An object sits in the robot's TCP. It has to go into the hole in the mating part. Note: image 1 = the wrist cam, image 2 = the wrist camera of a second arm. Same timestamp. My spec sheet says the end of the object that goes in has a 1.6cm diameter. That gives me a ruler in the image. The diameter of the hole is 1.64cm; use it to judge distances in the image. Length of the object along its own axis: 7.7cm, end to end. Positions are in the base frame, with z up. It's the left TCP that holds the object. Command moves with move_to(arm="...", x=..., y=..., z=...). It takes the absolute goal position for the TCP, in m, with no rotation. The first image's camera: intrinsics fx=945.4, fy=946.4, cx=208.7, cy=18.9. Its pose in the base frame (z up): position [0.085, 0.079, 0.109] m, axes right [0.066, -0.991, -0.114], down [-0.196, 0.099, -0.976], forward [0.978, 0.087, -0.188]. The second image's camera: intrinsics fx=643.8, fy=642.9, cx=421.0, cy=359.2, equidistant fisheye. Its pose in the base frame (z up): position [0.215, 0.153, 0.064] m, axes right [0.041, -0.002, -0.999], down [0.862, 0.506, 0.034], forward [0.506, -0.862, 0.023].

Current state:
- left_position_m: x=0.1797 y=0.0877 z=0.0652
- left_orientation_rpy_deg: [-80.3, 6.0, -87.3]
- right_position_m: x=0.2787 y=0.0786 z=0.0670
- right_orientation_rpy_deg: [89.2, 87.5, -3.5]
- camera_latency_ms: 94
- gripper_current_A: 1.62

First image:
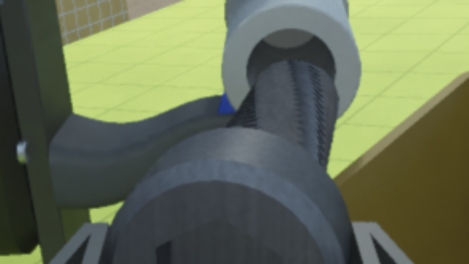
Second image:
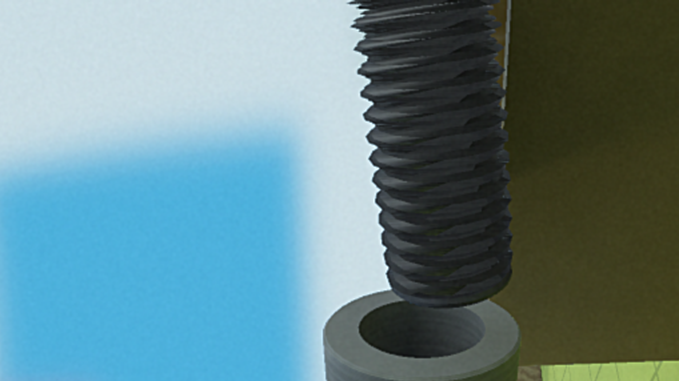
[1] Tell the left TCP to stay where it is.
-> move_to(arm="left", x=0.1797, y=0.0877, z=0.0652)

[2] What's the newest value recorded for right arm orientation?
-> [89.2, 87.5, -3.5]
